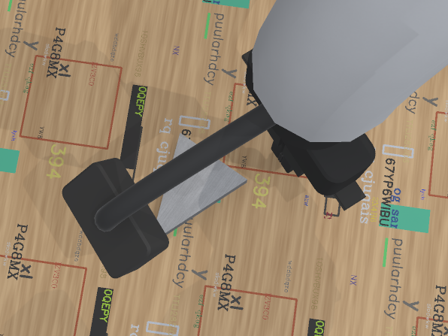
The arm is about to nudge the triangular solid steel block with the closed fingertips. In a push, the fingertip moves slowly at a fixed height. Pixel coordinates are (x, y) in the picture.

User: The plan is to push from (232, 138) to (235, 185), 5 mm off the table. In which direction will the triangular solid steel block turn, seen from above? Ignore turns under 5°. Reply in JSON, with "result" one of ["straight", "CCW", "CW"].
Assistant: {"result": "CW"}
